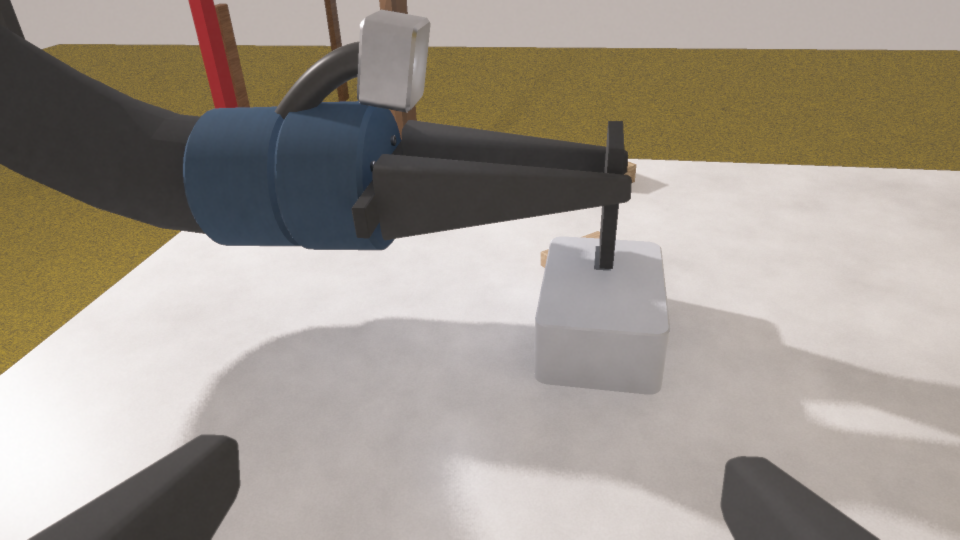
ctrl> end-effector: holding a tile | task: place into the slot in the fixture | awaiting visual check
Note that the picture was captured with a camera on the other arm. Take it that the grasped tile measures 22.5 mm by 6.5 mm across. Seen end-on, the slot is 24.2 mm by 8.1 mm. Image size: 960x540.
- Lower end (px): [606, 253]
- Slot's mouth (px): [603, 257]
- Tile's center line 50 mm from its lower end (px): [613, 170]
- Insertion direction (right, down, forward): [0.03, 0.86, 0.51]
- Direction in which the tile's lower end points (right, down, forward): [0.07, 0.73, 0.68]
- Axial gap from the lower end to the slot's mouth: 2.6 mm
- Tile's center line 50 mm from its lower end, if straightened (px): [613, 159]
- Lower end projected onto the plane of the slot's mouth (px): [605, 258]

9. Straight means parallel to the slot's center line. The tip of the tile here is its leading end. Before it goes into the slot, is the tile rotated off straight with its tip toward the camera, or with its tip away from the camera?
It's rotated with its tip away from the camera.
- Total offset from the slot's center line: 1.3 mm
